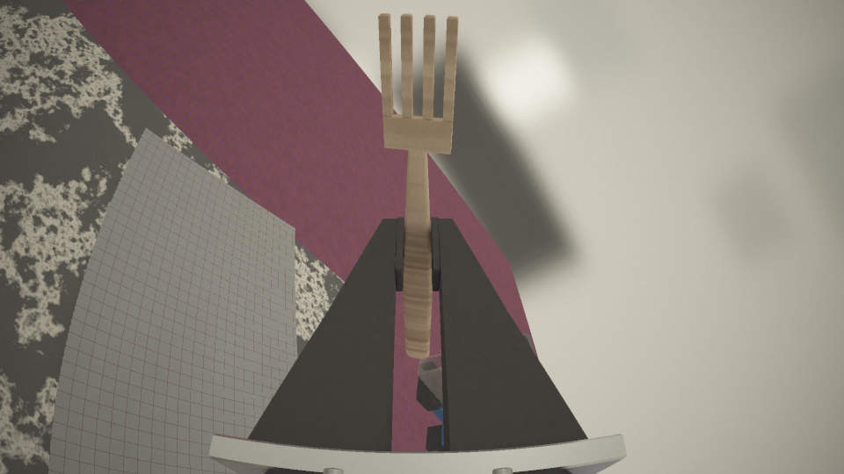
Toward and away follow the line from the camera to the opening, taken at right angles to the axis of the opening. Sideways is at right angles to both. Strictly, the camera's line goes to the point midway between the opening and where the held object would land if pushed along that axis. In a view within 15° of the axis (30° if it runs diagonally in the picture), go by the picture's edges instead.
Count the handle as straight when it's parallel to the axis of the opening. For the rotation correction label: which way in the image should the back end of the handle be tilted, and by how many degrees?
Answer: Left, 17°
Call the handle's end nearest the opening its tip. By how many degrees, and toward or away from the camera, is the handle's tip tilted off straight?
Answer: 26 degrees, away from the camera.
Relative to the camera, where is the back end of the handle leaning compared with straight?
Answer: Toward the camera
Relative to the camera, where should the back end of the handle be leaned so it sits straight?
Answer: Away from the camera
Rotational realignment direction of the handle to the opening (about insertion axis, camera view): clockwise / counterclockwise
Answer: counterclockwise
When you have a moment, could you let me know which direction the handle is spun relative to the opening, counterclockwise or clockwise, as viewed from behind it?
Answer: Clockwise
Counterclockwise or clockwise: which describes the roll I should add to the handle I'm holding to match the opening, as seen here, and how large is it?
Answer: Counterclockwise, 8°.
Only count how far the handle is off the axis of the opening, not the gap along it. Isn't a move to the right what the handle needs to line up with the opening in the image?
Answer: Yes
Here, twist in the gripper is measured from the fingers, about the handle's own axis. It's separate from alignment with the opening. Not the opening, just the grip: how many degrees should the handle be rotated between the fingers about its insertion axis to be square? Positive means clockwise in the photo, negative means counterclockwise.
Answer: -10°
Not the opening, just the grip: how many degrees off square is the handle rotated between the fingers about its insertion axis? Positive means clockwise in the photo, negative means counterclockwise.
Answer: 10°
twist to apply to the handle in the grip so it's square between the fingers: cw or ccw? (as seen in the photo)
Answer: ccw
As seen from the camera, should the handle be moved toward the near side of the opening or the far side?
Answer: far
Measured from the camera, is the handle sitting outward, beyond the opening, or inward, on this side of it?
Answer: Inward
